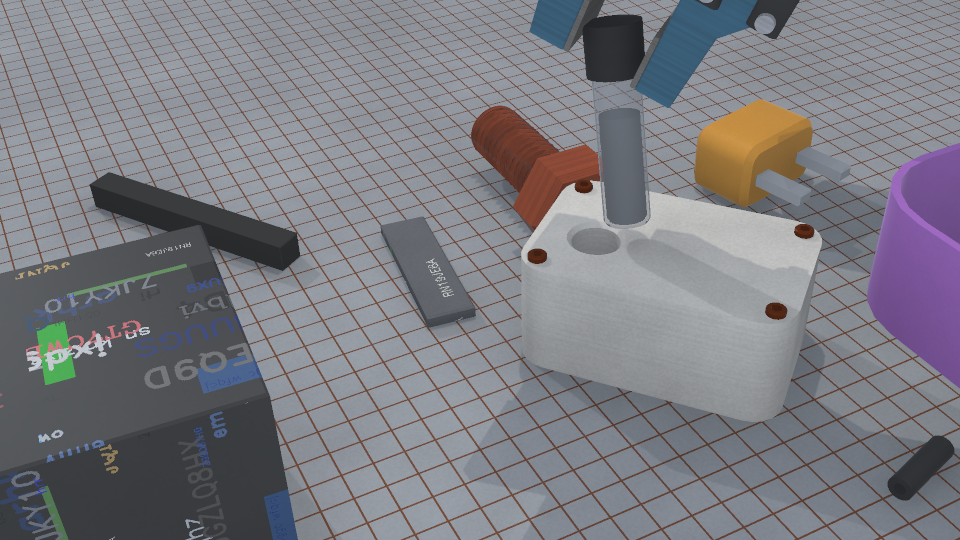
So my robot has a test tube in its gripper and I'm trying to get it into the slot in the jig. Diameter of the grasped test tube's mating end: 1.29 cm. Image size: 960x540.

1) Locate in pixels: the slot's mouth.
x=596, y=237
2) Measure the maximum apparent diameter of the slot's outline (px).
49 px
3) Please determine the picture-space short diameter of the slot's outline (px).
28 px
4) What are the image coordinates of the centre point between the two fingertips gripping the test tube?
x=612, y=51
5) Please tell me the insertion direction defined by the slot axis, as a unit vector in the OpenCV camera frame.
[0.03, 0.80, 0.59]
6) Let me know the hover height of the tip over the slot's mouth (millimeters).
6 mm
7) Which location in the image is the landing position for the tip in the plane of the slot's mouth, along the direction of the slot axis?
x=626, y=239
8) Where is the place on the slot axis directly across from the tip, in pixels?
x=596, y=219
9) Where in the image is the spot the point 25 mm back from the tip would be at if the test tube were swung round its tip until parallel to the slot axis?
x=632, y=141
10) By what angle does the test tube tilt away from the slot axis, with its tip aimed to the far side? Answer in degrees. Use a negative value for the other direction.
-13
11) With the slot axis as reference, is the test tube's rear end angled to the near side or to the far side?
Far side
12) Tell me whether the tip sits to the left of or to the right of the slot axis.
Right
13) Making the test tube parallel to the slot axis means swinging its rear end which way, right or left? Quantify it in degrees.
Right, 7°
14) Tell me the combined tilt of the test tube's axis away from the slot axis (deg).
14°
